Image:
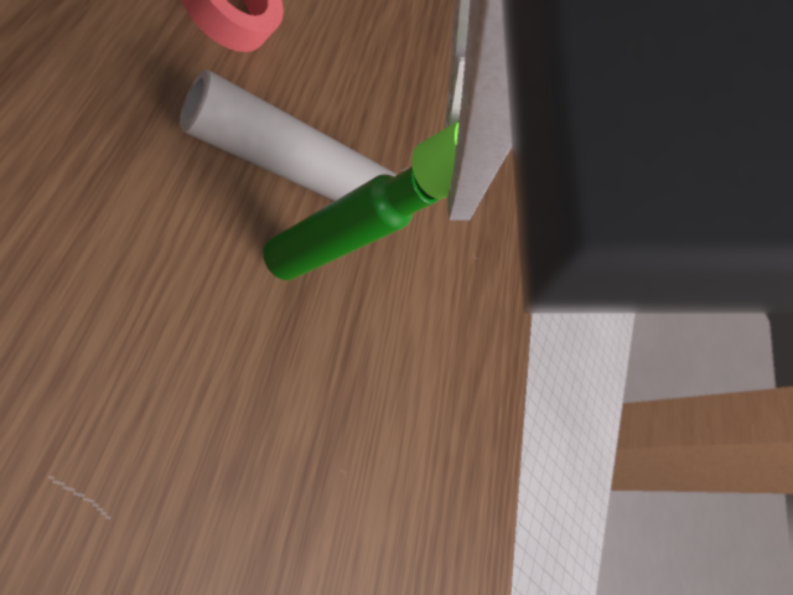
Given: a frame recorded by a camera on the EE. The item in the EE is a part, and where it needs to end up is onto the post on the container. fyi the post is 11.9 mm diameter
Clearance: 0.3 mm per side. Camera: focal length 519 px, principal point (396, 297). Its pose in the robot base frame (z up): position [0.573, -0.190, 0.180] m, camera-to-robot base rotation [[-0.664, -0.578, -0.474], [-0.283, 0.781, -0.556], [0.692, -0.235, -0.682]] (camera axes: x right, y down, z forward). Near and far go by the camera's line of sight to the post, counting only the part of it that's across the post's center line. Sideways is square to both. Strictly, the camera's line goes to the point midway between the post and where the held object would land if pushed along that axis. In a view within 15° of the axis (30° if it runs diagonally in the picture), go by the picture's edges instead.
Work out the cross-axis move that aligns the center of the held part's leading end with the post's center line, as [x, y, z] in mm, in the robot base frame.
[-5.3, -5.9, 0.0]
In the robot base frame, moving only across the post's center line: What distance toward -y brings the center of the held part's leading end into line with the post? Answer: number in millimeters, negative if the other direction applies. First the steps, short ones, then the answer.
Move toward the bottom of the picture ≈ 2.0 mm, along [-0.89, 0.45, 0.00]
Move away from the viewer ≈ 7.7 mm, along [-0.45, -0.89, 0.00]
y: 2.0 × 0.45 + 7.7 × -0.89 = -6.0 mm
=> 6.0
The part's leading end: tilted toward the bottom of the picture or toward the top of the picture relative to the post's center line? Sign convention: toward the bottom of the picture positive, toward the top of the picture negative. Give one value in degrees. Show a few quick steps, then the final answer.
Leading end at (433, 170)
10 mm back along its center line: (462, 155)
If it were straight, that would be at (463, 153)
The difference has a component of 0.7 px toward the bottom of the picture
At about 4.23 px/mm, that's 0.7 / 4.23 = 0.2 mm
Its tail end leans asin(0.2 / 10) = 1° that way, so its leading end points toward the top of the picture
=> -1
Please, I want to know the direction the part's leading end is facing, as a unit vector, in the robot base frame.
[-0.03, -0.10, -0.99]
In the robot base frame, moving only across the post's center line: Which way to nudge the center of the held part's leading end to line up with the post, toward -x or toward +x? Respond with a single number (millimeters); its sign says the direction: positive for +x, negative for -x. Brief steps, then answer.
Move toward the bottom of the picture ≈ 2.0 mm, along [-0.89, 0.45, 0.00]
Move away from the viewer ≈ 7.7 mm, along [-0.45, -0.89, 0.00]
x: 2.0 × -0.89 + 7.7 × -0.45 = -5.2 mm
=> -5.2
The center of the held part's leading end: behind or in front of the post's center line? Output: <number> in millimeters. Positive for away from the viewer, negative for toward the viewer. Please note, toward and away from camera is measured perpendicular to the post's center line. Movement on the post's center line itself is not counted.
-7.7
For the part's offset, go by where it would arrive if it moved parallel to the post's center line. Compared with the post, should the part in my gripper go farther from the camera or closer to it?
It should go farther from the camera.
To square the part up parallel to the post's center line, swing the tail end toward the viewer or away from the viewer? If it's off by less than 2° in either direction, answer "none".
away
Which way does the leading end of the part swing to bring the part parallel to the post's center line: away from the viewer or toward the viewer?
toward
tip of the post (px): (426, 183)
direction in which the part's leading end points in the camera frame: [-0.64, 0.17, 0.75]
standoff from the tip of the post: 8.9 mm
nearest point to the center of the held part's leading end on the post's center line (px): (451, 170)
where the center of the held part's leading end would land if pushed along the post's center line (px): (408, 184)
